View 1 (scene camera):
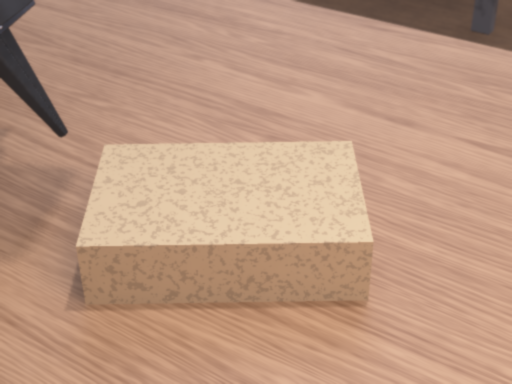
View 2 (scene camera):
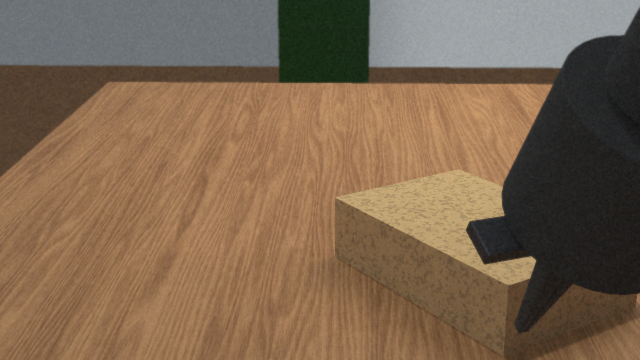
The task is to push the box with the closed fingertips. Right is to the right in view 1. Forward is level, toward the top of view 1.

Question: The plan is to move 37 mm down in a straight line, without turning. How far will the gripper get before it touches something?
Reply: About 33 mm
